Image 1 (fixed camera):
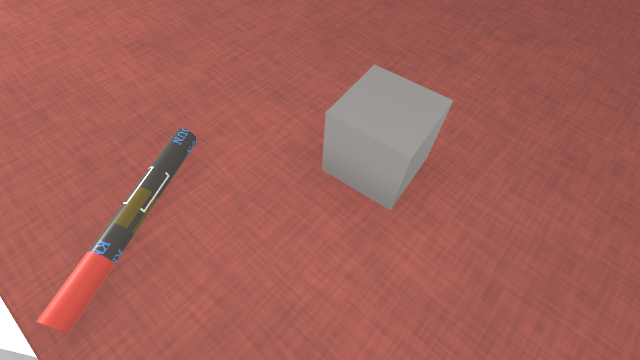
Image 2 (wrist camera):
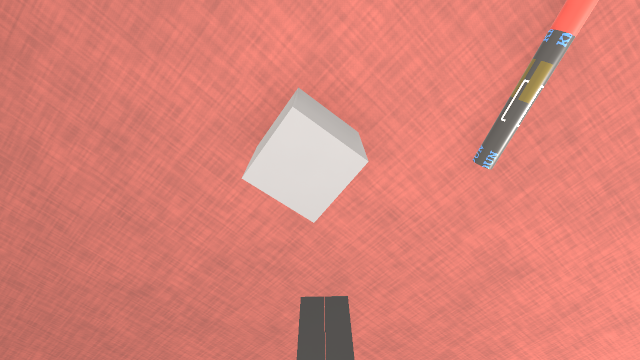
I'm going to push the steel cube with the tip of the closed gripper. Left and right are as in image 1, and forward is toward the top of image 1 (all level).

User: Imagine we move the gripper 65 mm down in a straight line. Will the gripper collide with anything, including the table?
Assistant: No.
